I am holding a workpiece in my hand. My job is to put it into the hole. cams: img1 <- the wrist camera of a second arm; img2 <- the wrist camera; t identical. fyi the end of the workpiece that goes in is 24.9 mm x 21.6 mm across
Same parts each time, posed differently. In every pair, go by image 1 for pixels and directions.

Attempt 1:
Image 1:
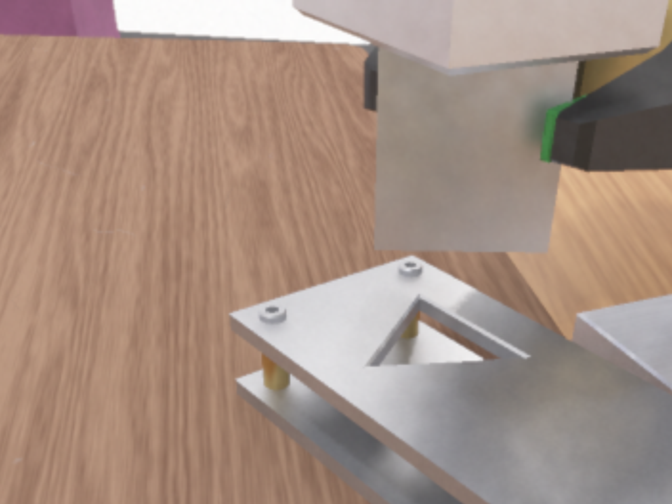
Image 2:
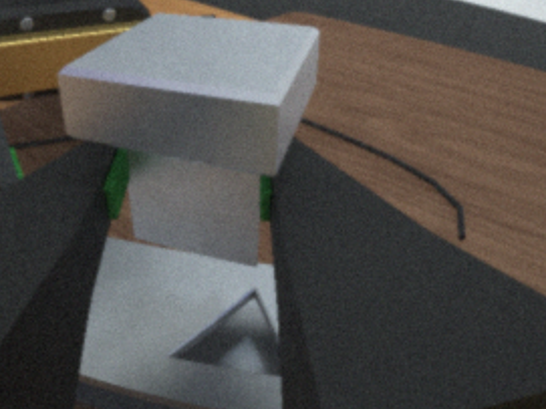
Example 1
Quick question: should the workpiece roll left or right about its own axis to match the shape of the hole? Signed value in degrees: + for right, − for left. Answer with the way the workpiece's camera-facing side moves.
6
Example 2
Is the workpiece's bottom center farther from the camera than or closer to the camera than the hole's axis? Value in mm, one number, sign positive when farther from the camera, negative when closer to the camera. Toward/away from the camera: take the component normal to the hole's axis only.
-11

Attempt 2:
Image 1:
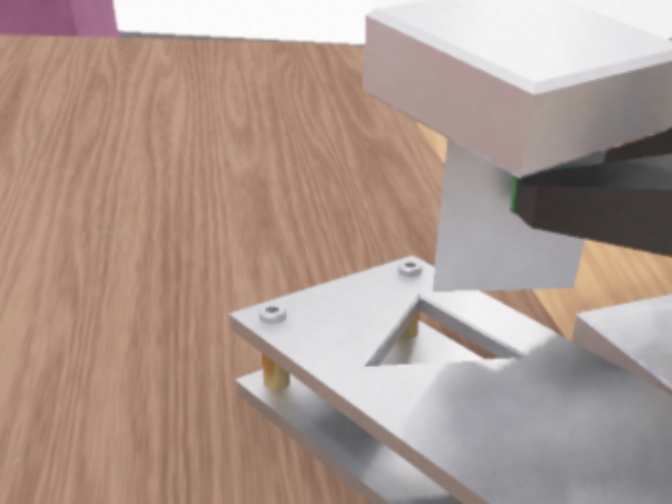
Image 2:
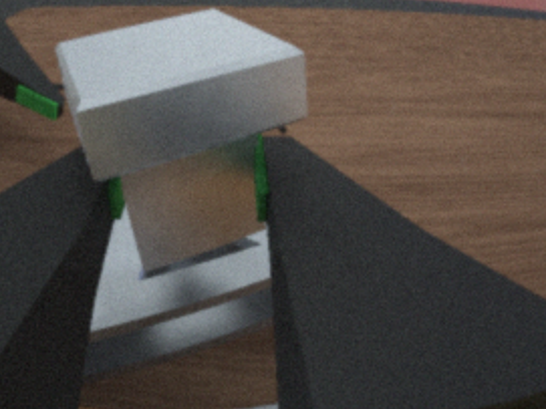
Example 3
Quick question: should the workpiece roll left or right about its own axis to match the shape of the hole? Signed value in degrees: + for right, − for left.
1
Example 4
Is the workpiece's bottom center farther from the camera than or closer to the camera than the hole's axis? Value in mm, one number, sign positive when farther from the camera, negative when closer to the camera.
6

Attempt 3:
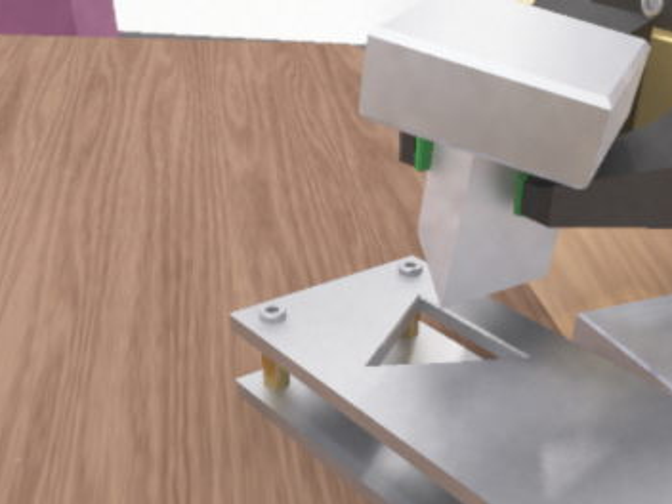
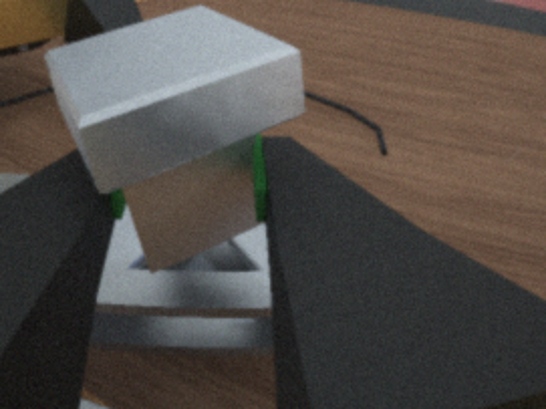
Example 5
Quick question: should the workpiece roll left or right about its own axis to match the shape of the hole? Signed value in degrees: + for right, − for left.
-28
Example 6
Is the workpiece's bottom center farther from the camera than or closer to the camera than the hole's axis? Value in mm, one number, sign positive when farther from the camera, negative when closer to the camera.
5

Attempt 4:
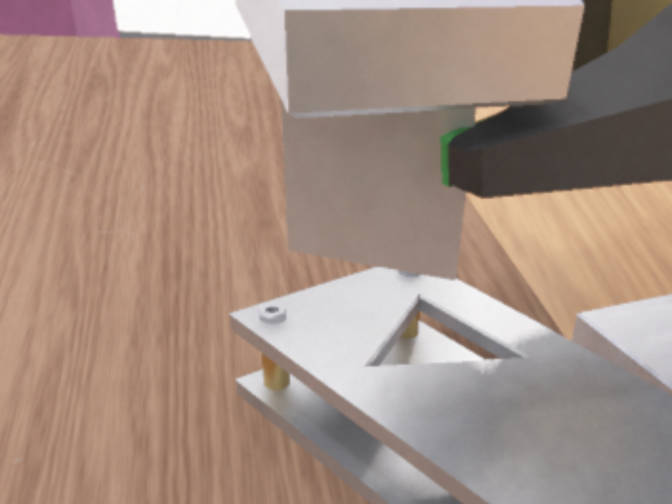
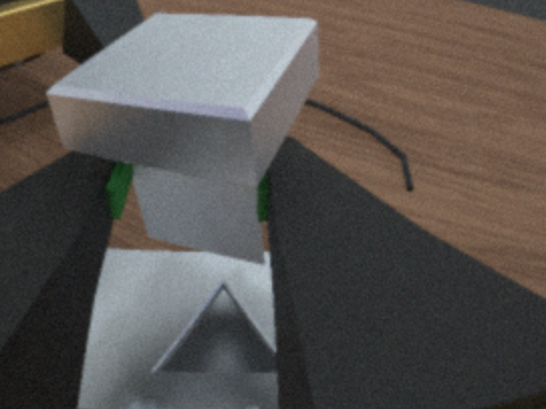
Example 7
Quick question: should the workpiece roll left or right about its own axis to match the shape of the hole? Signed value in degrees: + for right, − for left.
23
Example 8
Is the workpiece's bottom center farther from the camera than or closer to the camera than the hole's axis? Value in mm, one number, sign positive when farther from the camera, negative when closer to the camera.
-10
